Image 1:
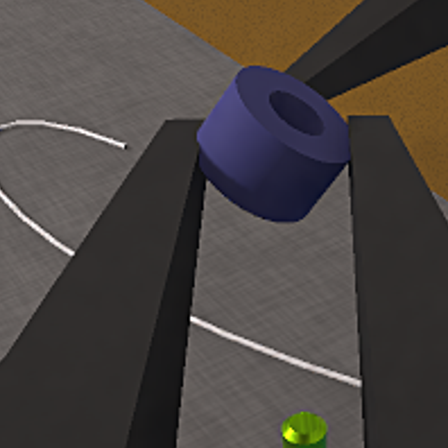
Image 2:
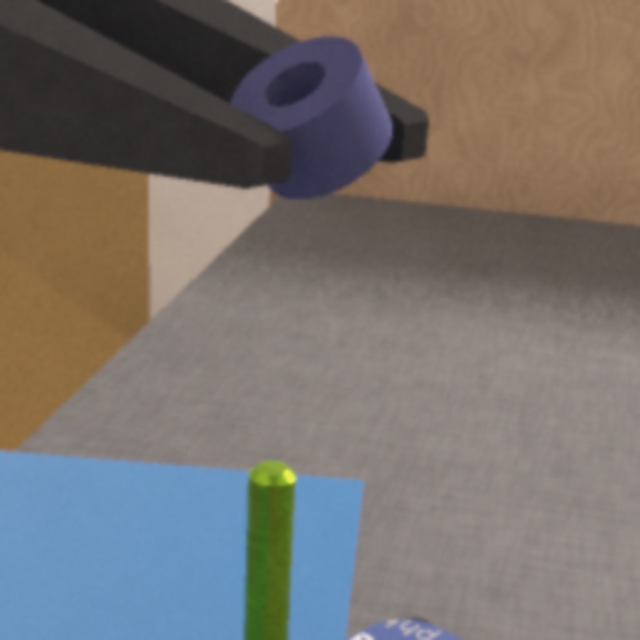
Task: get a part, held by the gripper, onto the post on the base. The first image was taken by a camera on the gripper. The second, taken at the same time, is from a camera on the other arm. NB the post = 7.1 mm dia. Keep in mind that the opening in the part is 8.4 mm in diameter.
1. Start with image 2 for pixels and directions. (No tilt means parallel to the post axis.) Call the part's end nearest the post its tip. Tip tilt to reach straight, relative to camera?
24° toward the camera.
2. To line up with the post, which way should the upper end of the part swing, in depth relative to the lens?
Away from the lens
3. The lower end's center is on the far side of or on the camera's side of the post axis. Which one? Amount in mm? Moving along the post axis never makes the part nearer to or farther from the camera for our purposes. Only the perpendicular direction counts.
far side, 2.5 mm
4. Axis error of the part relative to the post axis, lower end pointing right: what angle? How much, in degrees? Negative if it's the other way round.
+25
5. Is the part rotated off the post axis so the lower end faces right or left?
right
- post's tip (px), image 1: (304, 422)
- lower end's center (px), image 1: (251, 174)
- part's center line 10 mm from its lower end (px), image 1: (292, 119)
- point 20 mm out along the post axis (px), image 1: (301, 327)
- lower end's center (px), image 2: (328, 152)
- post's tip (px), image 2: (272, 467)
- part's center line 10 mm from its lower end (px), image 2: (298, 91)
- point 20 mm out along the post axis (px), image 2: (277, 338)
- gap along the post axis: 45.2 mm
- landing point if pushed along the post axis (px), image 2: (312, 461)
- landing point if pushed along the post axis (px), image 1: (266, 414)
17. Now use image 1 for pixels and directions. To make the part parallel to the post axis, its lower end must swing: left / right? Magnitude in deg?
right, 34°
